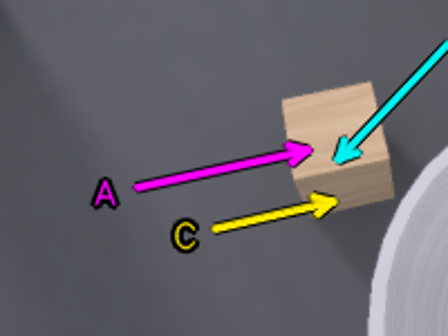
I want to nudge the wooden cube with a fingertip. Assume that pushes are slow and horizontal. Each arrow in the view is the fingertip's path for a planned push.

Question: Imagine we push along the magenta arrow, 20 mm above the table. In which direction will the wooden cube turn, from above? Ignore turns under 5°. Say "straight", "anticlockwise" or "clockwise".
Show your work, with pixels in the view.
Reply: The push goes from (137, 187) to (307, 150).
In the view, it goes mostly right.
The center of mass is at (340, 150). Projected to the push's height, it's at (337, 142).
The push's line passes through the center of mass.
Pushing right, through the center of mass, slides it with almost no turn.
Answer: straight
